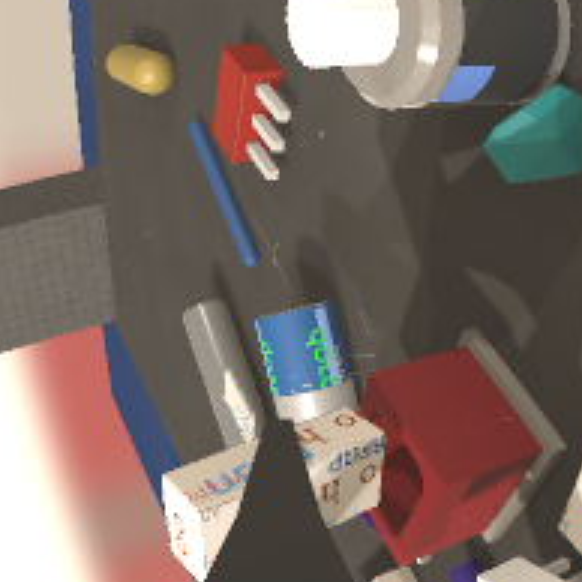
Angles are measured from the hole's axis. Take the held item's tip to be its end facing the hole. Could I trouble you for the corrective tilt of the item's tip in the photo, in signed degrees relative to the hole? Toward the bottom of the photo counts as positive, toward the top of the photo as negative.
+4°
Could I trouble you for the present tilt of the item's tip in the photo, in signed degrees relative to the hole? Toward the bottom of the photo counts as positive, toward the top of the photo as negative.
-4°
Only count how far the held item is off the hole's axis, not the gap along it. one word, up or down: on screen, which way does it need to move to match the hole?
down
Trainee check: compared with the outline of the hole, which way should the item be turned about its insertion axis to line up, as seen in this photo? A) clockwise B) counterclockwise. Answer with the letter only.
A
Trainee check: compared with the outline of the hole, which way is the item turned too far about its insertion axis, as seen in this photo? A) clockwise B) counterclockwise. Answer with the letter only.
B
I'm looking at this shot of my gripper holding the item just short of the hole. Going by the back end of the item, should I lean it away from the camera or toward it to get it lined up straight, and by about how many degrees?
Away from the camera, 10°
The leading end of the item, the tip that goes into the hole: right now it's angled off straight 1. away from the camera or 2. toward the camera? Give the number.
1
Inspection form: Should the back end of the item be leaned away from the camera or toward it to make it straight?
The back end should be leaned 10° away from the camera.
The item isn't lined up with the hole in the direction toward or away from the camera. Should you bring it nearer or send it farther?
Farther
